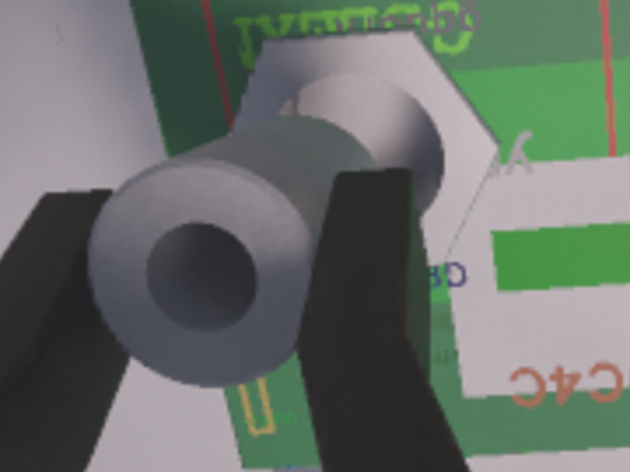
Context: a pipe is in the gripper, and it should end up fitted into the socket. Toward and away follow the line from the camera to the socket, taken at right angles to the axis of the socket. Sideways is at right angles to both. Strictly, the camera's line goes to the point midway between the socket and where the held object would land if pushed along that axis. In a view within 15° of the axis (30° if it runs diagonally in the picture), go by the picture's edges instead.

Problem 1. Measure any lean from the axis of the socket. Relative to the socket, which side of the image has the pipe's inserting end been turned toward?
Right
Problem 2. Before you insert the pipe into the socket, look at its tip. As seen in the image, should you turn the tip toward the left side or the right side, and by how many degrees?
The left side, 6.8 degrees
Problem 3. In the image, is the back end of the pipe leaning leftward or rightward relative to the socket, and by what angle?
Leftward, 6.8°
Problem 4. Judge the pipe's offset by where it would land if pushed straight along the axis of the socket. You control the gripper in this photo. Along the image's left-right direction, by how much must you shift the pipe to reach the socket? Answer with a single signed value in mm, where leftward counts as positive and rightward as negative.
-5 mm
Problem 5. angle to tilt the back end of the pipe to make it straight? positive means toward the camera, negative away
-10.4°
